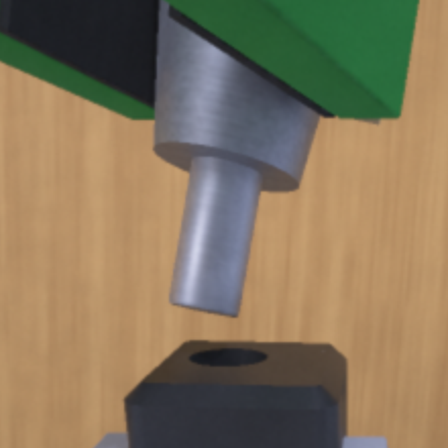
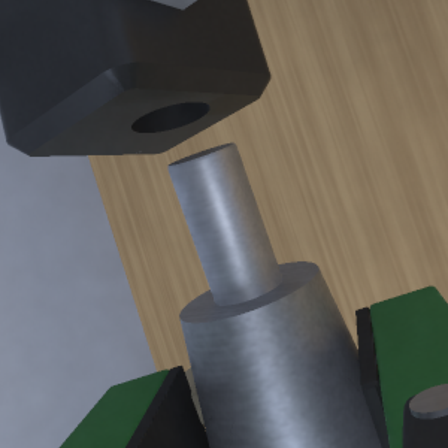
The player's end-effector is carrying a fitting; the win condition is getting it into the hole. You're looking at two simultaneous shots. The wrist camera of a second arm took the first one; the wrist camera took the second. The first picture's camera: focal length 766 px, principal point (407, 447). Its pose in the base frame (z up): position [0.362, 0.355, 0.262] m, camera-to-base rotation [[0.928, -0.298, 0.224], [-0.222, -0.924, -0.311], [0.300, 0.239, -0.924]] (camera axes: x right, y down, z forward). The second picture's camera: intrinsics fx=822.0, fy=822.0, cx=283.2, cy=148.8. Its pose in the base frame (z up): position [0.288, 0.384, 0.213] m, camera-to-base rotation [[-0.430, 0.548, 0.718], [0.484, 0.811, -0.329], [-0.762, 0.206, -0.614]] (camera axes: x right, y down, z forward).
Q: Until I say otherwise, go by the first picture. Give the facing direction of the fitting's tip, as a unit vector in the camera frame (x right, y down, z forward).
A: [-0.19, 0.98, 0.07]
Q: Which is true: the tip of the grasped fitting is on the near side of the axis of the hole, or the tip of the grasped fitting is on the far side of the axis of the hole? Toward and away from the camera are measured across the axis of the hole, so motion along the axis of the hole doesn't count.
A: Far side
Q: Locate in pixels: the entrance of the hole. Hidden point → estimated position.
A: (228, 357)
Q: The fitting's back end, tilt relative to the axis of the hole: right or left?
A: Right
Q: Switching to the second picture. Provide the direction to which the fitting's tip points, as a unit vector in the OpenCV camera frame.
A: [-0.32, -0.94, -0.10]
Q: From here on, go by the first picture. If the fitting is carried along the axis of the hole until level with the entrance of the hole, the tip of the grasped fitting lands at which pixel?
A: (206, 356)
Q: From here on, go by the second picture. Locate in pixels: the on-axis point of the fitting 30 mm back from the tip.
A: (279, 378)
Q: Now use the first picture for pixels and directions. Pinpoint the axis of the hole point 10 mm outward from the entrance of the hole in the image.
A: (224, 279)
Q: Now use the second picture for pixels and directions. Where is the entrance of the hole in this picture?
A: (171, 118)
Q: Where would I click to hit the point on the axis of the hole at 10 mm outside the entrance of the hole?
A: (192, 193)
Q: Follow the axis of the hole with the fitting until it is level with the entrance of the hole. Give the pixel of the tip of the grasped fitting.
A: (188, 108)
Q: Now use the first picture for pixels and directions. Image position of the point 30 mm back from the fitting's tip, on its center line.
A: (244, 73)
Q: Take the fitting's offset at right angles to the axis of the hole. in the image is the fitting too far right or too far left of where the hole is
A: too far left
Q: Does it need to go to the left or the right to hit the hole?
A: right
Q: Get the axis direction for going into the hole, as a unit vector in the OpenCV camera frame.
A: [-0.03, 0.94, 0.35]
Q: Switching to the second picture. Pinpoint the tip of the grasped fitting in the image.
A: (201, 154)
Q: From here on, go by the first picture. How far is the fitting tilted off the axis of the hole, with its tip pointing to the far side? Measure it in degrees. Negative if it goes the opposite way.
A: -13
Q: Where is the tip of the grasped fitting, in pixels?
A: (203, 310)
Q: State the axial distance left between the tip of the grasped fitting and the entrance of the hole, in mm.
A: 6.0 mm
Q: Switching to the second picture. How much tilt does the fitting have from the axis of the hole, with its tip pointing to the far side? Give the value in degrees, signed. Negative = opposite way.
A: -18
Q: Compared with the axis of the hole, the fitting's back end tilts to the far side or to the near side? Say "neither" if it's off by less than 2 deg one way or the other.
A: Far side
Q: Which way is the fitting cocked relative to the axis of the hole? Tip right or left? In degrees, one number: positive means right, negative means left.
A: -3
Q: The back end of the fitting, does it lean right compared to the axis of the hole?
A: Yes
